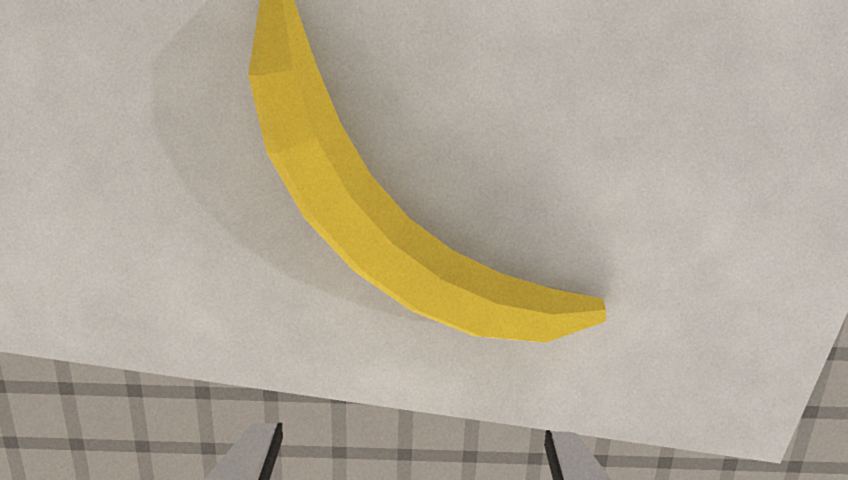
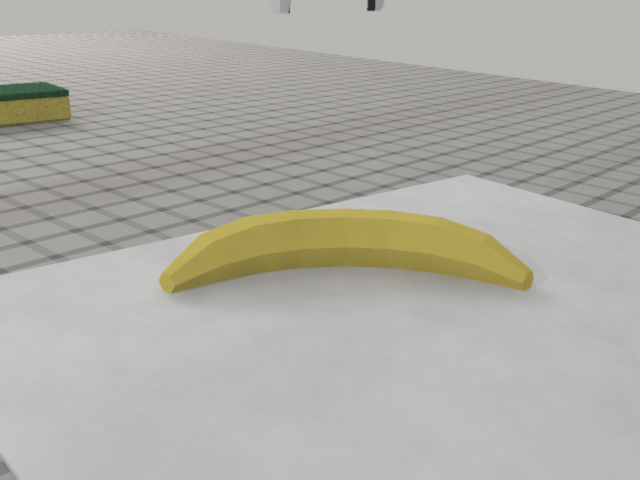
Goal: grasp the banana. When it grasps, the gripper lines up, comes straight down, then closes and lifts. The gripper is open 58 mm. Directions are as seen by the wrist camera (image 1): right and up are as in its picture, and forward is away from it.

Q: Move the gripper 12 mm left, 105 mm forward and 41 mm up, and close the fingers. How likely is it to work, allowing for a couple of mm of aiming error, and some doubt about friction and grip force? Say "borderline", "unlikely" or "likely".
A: borderline
